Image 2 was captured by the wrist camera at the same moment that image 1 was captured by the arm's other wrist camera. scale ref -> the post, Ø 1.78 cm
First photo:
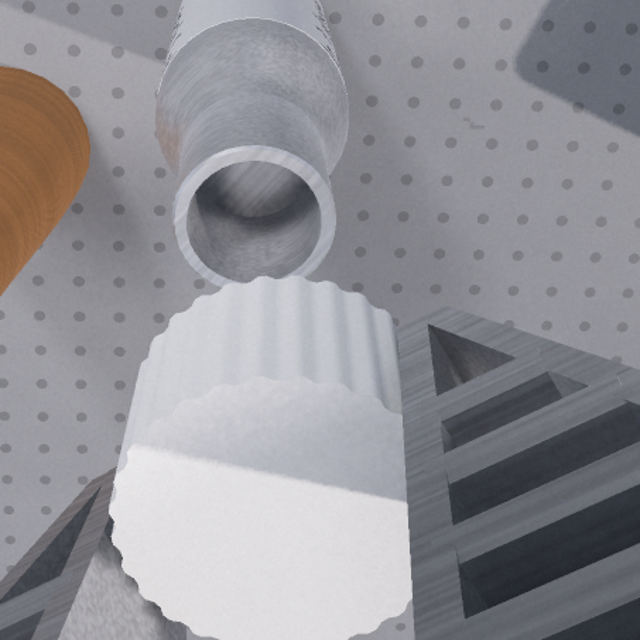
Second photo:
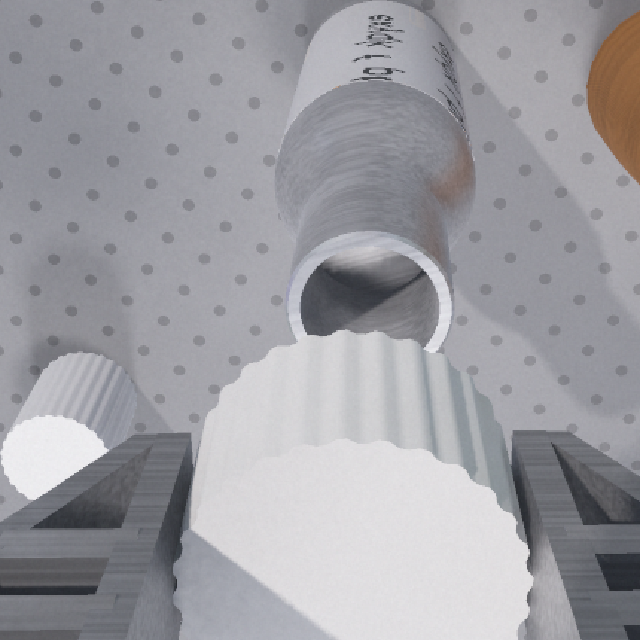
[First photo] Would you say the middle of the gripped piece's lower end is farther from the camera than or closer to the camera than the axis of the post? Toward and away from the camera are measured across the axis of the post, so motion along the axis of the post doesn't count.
Farther
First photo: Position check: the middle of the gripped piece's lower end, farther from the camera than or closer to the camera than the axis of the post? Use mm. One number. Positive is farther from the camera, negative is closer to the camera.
2.3
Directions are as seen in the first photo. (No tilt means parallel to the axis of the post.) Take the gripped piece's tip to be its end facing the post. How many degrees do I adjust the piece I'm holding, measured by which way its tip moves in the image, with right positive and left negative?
-2.0°
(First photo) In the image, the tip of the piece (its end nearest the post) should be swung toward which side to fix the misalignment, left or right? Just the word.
left
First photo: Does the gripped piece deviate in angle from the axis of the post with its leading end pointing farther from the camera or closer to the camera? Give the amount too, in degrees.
1.1° closer
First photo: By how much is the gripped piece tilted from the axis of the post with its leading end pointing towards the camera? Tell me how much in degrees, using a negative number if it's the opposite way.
1.1
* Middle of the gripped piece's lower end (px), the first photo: (282, 404)
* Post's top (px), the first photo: (254, 223)
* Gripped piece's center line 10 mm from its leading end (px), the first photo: (282, 490)
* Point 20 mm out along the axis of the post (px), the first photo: (255, 320)
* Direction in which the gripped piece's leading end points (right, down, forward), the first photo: [-0.01, -0.34, 0.94]
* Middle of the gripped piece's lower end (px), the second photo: (352, 464)
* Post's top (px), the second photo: (369, 309)
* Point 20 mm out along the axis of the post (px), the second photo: (364, 425)
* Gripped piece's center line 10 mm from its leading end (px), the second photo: (352, 557)
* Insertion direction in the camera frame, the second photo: [0.03, -0.34, 0.94]
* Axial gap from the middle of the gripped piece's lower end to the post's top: 29.3 mm
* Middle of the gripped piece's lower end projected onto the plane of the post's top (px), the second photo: (362, 284)
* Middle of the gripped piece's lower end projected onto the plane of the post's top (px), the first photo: (273, 241)
